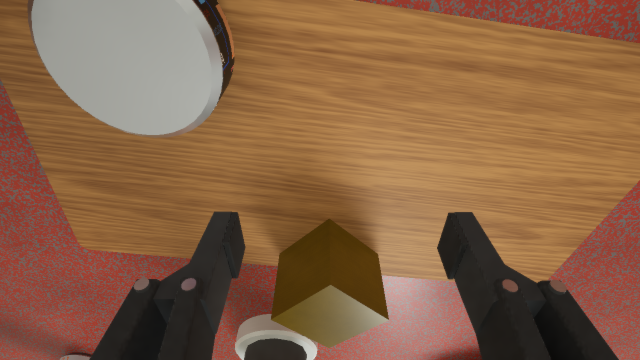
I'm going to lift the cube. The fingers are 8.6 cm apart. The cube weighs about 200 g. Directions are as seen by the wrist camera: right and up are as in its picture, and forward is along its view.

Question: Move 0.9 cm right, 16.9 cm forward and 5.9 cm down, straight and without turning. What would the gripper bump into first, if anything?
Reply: The cube

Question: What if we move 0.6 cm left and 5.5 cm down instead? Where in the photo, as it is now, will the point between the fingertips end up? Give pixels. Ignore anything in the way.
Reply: (326, 357)

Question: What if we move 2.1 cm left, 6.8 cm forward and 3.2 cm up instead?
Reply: (301, 164)

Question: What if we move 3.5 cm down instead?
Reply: (340, 311)

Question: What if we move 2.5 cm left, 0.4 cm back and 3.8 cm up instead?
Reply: (283, 140)
